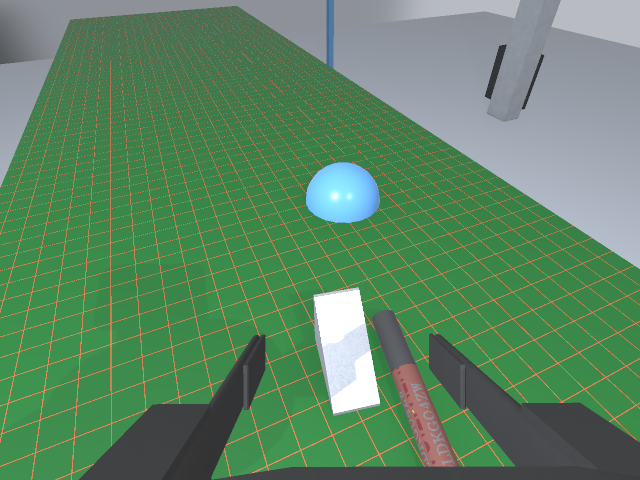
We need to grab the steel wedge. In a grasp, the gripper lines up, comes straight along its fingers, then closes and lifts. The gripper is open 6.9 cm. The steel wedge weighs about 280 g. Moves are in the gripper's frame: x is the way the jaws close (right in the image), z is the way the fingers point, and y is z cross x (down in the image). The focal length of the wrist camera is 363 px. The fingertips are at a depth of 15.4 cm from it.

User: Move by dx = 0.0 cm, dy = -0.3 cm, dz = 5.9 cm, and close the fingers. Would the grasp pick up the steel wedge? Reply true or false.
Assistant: false
